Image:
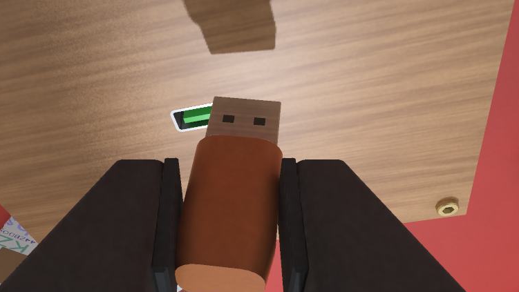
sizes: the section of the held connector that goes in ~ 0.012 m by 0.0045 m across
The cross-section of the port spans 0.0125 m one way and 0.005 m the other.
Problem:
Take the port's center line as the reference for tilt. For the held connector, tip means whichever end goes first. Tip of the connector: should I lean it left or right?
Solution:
Left.
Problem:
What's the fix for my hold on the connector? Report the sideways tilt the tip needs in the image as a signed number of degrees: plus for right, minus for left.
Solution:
-7°
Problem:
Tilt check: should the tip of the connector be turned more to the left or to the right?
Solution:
left
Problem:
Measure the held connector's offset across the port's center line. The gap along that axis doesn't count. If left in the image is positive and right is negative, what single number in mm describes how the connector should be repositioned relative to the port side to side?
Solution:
+8.3 mm
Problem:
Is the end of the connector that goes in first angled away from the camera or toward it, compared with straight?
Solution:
toward
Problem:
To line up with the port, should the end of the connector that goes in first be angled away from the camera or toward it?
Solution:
away
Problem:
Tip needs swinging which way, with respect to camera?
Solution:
Away from the camera.
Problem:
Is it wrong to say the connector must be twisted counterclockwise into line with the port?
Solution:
No
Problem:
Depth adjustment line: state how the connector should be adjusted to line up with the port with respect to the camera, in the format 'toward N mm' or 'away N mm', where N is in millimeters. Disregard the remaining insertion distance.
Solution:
away 11.0 mm
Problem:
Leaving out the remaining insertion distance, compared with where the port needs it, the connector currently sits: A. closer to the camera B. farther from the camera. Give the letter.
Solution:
A
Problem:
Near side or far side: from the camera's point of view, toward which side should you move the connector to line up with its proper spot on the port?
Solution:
Far side
